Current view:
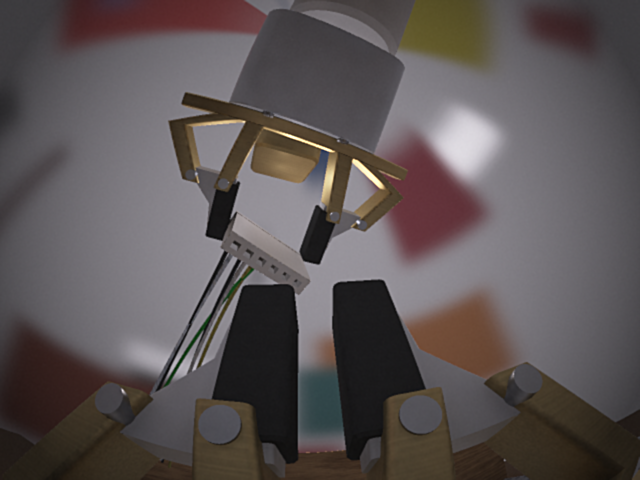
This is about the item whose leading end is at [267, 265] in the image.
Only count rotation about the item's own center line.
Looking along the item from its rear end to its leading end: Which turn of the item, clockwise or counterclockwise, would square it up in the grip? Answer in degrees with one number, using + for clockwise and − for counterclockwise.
20
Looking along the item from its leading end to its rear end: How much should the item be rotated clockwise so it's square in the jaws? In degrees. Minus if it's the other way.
-20
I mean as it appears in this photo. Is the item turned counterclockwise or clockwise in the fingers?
Clockwise
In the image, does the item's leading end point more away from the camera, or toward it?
Toward
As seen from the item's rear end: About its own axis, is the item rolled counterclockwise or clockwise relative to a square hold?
Counterclockwise
